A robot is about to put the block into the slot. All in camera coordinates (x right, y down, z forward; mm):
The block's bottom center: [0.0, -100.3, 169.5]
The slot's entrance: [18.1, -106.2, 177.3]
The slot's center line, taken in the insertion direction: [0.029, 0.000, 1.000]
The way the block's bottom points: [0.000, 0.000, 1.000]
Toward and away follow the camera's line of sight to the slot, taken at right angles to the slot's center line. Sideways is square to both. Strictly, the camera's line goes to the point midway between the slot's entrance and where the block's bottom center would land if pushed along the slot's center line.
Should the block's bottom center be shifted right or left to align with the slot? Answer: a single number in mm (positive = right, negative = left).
17.6
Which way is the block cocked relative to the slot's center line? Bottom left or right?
left
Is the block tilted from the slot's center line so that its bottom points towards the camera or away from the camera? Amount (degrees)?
0°
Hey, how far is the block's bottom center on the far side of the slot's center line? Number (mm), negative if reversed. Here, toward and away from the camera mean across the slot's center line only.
-6.6
